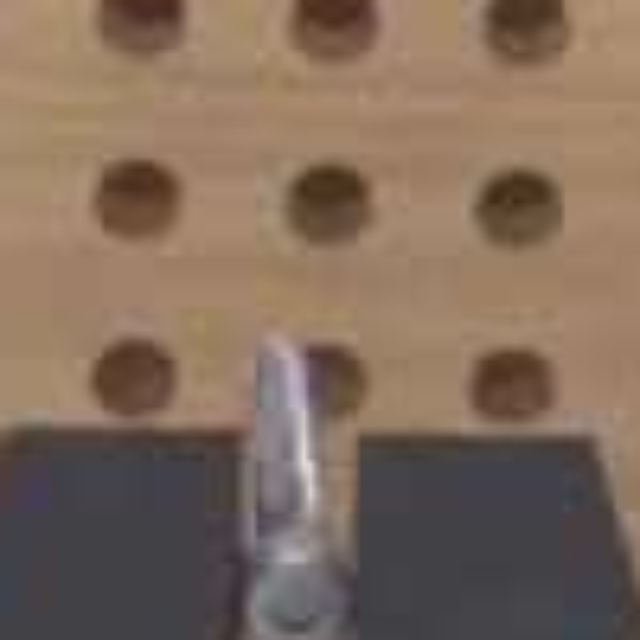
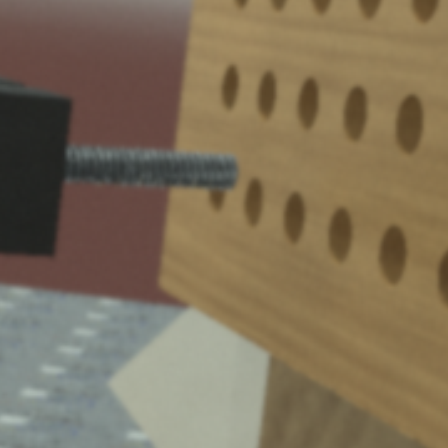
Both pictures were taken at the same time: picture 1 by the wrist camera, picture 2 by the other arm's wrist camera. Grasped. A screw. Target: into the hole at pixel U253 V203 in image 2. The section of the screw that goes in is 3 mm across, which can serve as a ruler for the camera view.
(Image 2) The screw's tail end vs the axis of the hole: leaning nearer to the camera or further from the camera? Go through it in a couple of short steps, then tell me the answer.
Tip at [232, 172]
10 mm back along its center line: [112, 166]
If it were straight, that would be at [110, 161]
The difference has a component of 2.0 px nearer to the camera
At about 3.7 px/mm, that's 2.0 / 3.7 = 0.5 mm
Its tail end leans asin(0.5 / 10) = 3° that way, so its tip points further from the camera
Answer: nearer
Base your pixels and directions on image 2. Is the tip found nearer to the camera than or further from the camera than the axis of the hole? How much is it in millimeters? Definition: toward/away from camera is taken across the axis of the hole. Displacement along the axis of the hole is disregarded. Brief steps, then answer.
Image 2: tip at [232, 172], hole at [253, 203]
Image 1: tip at [277, 368], hole at [134, 381]
Let g be the gap along the axis, d the offset away from image 2's camera, and s the offset downward in image 2
s ≈ -2.3 mm
In image 2 it looks 1.9 mm out along the axis: 0.93 g + 0.36 d = 1.9
In image 1 it looks 6.5 mm across the axis (right is positive): -0.98 d + 0.2 s = 6.5
Solving: g = 4.8 mm, d = -7.1 mm
Answer: nearer, 7.1 mm
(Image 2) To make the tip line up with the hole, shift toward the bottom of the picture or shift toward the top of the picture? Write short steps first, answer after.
Tip at [232, 172], hole at [253, 203]
Gap along the axis ≈ 4.8 mm
Pushed straight in, it lands at [288, 177]
Its miss has a component of 28.4 px toward the top of the picture
Scale that way ≈ 12.18 px/mm
Offset = 28.4 / 12.18 = 2.3 mm
Answer: down
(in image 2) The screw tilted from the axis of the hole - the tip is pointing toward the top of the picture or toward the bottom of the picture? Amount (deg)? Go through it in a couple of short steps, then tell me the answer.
Tip at [232, 172]
10 mm back along its center line: [112, 166]
If it were straight, that would be at [110, 161]
The difference has a component of 4.6 px toward the bottom of the picture
At about 13.05 px/mm, that's 4.6 / 13.05 = 0.4 mm
Its tail end leans asin(0.4 / 10) = 2° that way, so its tip points toward the top of the picture
Answer: up, 2°
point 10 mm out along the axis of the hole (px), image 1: [121, 477]
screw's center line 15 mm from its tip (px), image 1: [290, 531]
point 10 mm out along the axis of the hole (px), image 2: [139, 193]
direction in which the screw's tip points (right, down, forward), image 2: [0.90, 0.06, 0.44]
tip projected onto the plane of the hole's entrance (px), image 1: [279, 325]
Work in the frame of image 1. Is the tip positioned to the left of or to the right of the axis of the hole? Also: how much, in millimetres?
right, 6.7 mm
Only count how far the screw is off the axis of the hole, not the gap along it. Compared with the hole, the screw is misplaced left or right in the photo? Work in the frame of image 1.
Right
